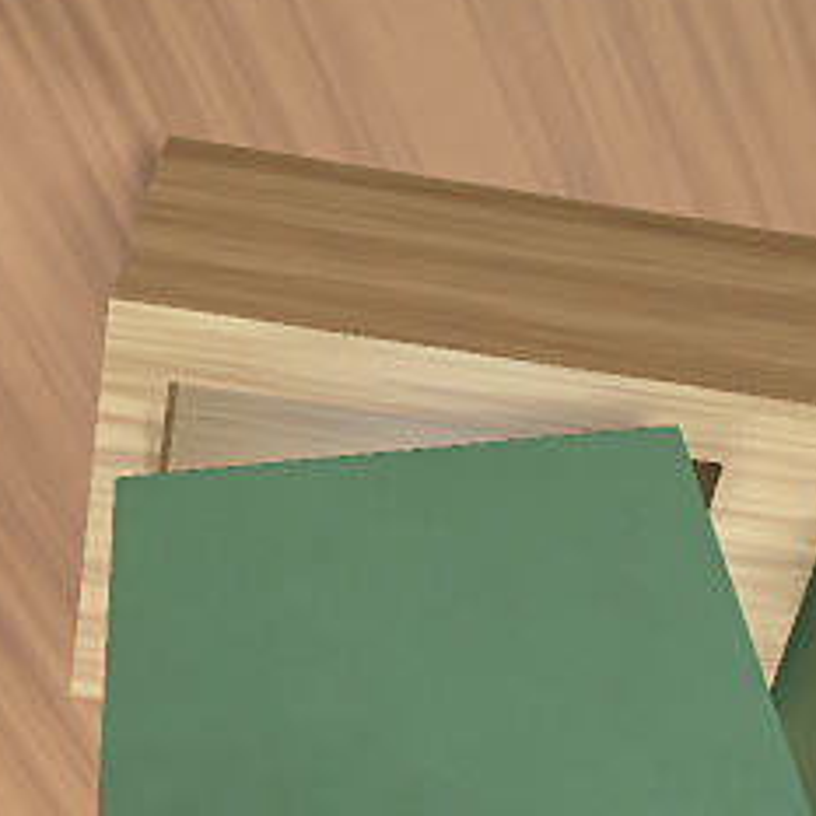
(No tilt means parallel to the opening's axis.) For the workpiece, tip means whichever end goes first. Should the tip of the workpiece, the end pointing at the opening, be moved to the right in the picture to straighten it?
Yes
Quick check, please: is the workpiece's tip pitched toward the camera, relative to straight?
Yes
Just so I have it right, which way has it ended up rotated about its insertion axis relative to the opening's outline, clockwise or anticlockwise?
Anticlockwise
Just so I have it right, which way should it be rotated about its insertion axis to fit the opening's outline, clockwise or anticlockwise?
Clockwise
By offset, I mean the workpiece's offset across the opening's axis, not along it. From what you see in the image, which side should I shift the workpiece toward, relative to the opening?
The right
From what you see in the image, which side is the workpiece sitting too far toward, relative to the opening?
The left
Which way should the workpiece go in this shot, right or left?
It should go right.
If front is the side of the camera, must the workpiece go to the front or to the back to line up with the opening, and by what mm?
To the back, 4.5 mm.
